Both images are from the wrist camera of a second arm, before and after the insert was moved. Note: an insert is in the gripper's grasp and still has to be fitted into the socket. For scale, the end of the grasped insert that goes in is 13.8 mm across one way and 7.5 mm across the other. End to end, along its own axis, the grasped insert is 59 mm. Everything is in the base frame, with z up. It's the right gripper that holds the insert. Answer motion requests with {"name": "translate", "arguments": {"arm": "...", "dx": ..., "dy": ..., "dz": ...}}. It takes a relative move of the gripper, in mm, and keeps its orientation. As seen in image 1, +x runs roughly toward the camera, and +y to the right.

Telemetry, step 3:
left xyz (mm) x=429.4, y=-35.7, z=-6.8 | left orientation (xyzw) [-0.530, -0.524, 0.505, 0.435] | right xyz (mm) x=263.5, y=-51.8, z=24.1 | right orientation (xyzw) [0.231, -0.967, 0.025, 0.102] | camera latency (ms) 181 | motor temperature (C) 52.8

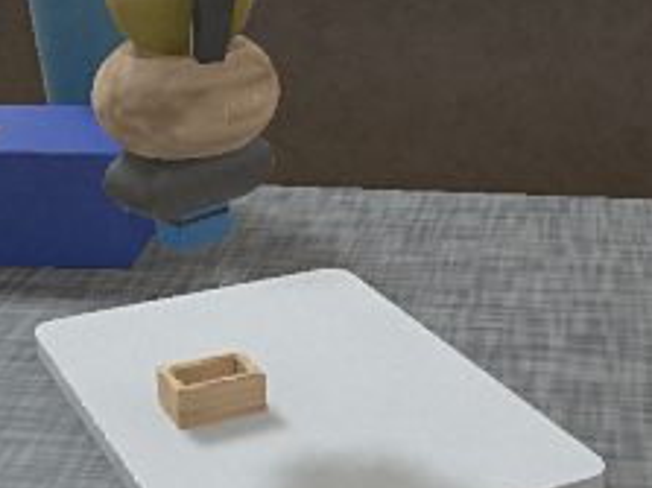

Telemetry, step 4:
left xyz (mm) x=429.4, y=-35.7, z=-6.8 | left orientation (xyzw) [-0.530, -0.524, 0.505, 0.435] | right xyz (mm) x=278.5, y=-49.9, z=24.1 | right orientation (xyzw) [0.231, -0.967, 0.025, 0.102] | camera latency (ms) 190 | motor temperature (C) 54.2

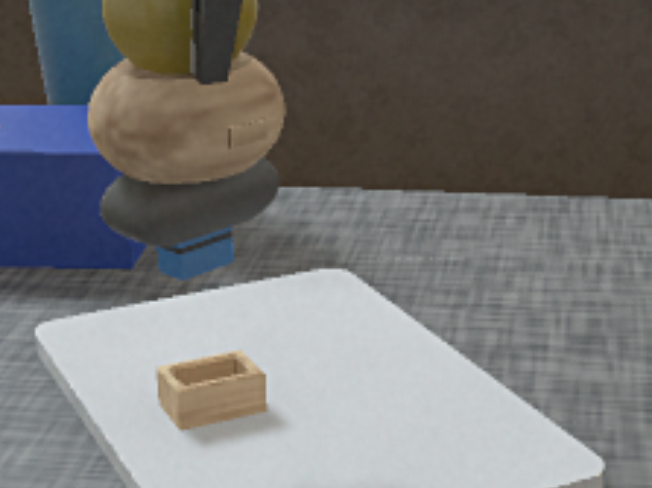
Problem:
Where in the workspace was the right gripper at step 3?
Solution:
x=263.5, y=-51.8, z=24.1
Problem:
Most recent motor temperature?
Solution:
54.2 C
